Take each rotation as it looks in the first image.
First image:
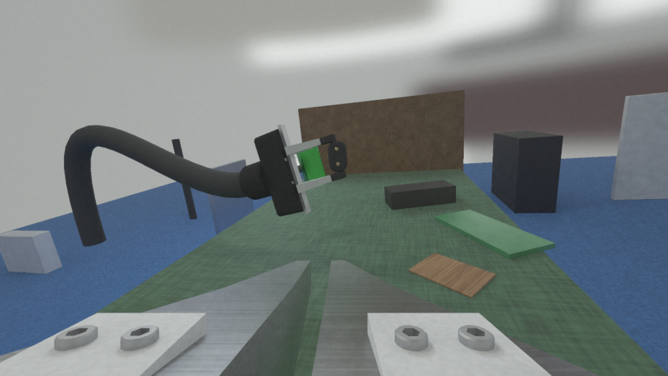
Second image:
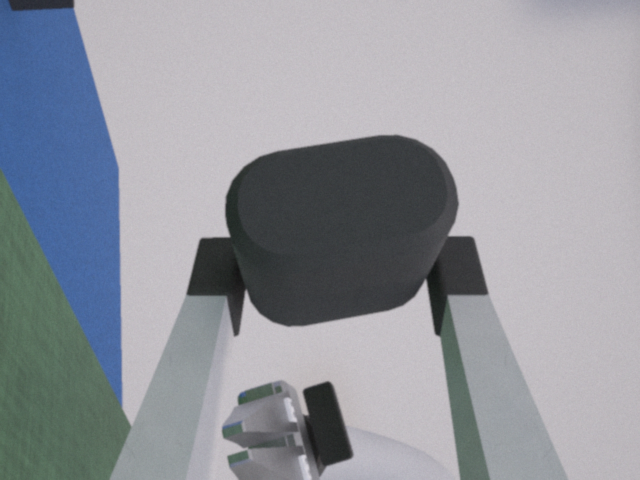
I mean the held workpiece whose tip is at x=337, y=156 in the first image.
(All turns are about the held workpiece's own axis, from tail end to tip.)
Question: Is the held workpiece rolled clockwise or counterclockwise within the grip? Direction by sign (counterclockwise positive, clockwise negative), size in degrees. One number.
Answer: -11

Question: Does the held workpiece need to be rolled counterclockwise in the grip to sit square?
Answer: yes
